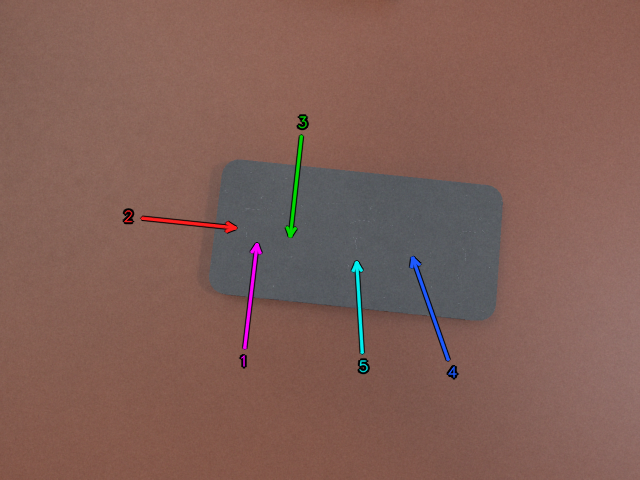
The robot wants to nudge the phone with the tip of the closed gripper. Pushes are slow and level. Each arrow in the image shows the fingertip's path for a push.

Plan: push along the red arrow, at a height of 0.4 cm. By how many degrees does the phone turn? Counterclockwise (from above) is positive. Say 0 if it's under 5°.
0

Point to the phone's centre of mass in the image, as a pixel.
(356, 239)
